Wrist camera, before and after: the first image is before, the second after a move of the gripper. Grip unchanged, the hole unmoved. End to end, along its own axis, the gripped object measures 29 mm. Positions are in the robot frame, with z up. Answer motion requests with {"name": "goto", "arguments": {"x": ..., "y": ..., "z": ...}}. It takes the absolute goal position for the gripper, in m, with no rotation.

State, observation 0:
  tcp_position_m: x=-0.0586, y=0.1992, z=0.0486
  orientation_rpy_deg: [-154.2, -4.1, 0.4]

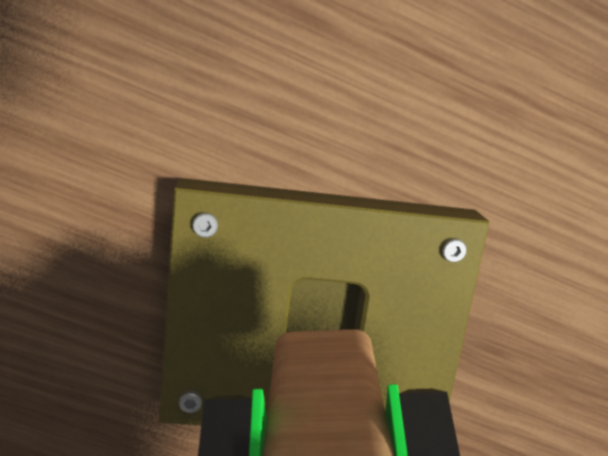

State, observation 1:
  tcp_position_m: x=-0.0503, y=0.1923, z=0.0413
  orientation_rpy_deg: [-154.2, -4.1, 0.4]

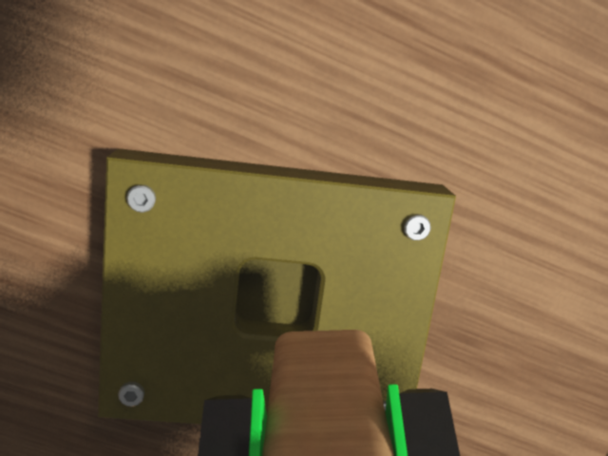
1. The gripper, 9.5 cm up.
{"name": "goto", "arguments": {"x": -0.0503, "y": 0.1923, "z": 0.1363}}
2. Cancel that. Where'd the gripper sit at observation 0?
x=-0.0586, y=0.1992, z=0.0486
